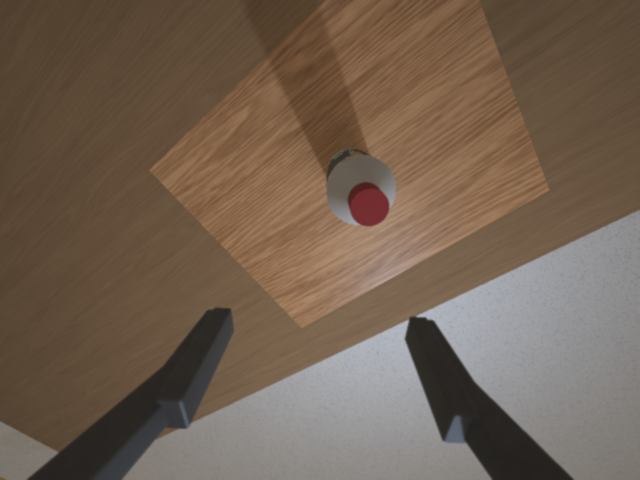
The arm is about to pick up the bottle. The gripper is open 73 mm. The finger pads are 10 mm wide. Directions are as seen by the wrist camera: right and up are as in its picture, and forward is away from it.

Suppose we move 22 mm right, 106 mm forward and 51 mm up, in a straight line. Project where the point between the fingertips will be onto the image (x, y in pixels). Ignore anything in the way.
(346, 222)

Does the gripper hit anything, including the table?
No.

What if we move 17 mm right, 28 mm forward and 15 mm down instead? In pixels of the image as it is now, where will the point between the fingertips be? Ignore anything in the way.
(351, 334)

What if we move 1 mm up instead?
(319, 322)
